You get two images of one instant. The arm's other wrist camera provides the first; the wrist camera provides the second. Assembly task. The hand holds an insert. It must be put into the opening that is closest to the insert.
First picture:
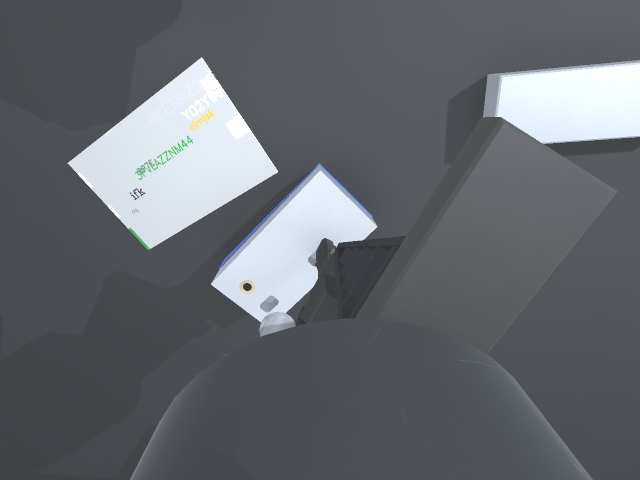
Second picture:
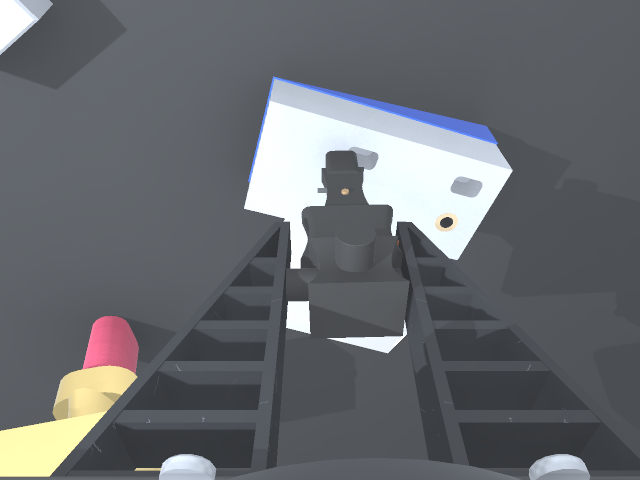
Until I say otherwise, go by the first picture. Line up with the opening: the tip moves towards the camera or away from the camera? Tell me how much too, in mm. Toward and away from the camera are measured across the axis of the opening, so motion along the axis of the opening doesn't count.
Away, 5 mm
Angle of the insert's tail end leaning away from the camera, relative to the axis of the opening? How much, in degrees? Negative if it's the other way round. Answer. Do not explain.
1
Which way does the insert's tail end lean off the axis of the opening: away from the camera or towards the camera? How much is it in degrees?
Away, 1 degree
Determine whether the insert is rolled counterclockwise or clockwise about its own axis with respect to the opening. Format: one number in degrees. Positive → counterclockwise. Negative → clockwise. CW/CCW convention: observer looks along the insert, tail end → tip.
18
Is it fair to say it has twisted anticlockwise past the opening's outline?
Yes
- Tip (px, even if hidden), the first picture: [324, 247]
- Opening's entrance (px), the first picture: [317, 257]
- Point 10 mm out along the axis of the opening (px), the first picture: [318, 266]
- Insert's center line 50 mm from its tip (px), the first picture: [331, 310]
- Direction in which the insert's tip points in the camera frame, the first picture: [-0.06, -0.37, 0.93]
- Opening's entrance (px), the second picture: [361, 158]
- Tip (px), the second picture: [340, 159]
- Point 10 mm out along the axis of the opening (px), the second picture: [364, 176]
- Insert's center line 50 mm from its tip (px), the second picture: [353, 276]
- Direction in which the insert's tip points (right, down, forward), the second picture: [-0.02, -0.61, 0.79]
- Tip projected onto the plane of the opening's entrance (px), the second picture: [340, 157]
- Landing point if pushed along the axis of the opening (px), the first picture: [324, 246]
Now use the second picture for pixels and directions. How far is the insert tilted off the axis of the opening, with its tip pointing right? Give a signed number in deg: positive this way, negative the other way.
-1
